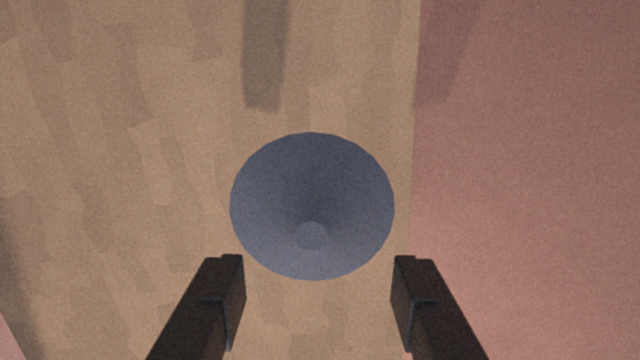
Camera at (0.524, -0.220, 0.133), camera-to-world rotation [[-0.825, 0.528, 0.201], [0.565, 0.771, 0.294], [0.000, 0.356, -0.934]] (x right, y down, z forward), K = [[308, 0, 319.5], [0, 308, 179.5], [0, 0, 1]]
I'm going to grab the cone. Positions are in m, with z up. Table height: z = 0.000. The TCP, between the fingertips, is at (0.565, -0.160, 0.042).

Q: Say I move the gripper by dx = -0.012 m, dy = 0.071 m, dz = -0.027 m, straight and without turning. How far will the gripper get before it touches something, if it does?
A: All the way

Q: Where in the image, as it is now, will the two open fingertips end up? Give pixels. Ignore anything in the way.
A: (364, 327) and (469, 328)

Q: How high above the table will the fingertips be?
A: 0.015 m
